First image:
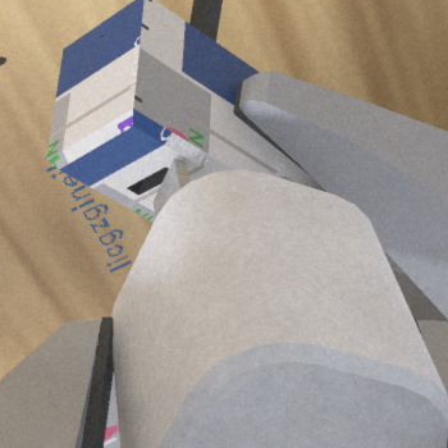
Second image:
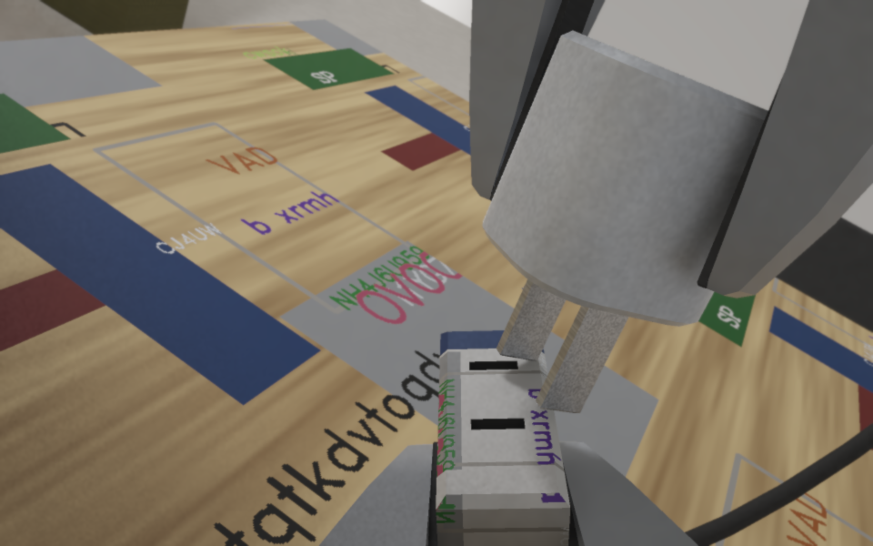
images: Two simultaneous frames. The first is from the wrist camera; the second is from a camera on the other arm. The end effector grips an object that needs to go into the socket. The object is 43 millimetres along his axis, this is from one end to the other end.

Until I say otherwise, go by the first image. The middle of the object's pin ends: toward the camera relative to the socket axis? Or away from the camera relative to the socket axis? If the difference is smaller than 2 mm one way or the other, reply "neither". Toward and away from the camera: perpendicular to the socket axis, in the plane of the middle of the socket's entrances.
Toward

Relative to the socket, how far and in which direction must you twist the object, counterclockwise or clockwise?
Twist it 20° clockwise.

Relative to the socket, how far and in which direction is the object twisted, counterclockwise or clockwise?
It's twisted 20° counterclockwise.

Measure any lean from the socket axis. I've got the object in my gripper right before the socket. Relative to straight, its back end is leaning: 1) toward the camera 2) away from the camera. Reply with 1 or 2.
1

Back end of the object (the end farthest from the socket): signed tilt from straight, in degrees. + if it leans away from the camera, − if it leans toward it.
-23°

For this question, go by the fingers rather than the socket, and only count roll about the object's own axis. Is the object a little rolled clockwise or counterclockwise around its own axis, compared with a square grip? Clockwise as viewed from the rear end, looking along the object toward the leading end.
Clockwise

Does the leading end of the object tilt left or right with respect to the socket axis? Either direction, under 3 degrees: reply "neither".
Left

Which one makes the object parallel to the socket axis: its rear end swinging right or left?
Left
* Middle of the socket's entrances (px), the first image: (190, 203)
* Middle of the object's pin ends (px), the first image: (218, 195)
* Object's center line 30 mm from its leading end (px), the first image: (264, 374)
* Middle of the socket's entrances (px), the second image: (495, 393)
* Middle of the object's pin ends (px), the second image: (535, 381)
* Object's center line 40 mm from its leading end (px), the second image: (668, 102)
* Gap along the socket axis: 1.4 mm
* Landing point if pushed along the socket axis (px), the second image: (535, 389)
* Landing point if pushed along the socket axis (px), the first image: (219, 185)
